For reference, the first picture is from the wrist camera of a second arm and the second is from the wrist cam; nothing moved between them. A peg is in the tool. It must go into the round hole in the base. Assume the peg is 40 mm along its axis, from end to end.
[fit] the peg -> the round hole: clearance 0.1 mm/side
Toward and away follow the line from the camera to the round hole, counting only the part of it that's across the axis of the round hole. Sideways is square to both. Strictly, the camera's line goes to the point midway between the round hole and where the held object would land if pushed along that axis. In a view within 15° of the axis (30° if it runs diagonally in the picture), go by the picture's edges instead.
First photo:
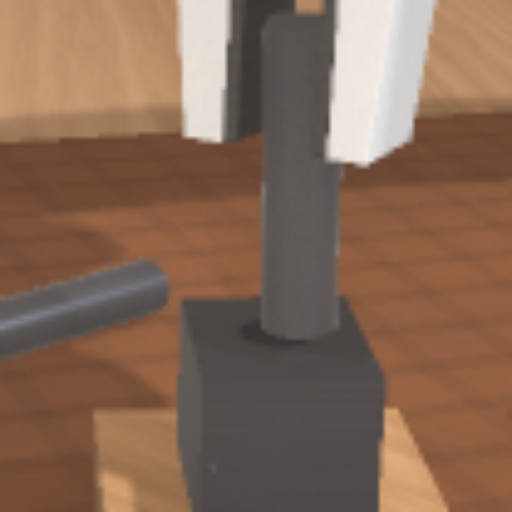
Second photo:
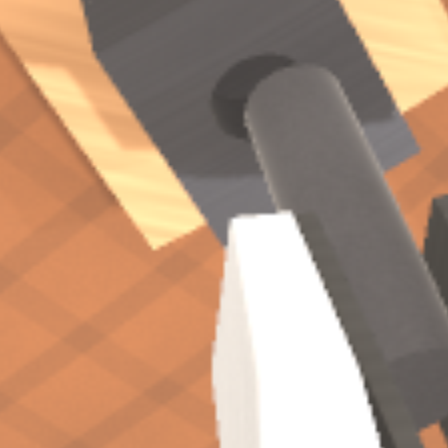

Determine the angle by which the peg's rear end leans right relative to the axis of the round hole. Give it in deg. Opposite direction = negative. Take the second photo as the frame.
-2
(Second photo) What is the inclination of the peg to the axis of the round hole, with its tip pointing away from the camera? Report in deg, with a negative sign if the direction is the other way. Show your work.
If it were straight, the peg would be seen about 36° from end-on
It's seen about 38° from end-on
Its rear end leans 38 - 36 = 2° away from the camera, so its tip points towards the camera
Answer: -2
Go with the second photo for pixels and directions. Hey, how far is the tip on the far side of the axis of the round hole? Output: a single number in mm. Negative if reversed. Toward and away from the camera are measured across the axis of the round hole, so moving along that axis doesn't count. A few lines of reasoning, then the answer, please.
The second photo: tip at [293, 105], round hole at [260, 97]
The first photo: tip at [298, 324], round hole at [276, 332]
Let g be the gap along the axis, d the offset away from the second photo's camera, and s the offset to the right in the second photo
s ≈ 2.6 mm
In the second photo it looks 2.2 mm out along the axis: 0.57 g + 0.82 d - 0.01 s = 2.2
In the first photo it looks 1.2 mm out along the axis: 0.94 g - 0.35 d + 0.02 s = 1.2
Solving: g = 1.8 mm, d = 1.5 mm
Answer: 1.5
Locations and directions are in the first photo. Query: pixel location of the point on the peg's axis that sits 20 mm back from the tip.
[301, 178]
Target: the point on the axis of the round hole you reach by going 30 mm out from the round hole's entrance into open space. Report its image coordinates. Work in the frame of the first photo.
[287, 109]
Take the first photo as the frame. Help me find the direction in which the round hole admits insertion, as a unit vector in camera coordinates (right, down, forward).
[-0.05, 0.94, 0.33]
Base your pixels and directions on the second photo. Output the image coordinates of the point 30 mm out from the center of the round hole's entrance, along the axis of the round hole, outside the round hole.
[340, 281]
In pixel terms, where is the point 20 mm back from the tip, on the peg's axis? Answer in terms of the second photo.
[346, 231]
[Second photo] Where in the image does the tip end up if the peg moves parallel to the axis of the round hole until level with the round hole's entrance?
[289, 96]
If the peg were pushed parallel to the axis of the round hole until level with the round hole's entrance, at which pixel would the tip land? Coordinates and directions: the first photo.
[297, 337]
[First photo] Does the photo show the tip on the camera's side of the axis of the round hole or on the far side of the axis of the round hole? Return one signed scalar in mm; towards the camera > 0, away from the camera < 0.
1.3
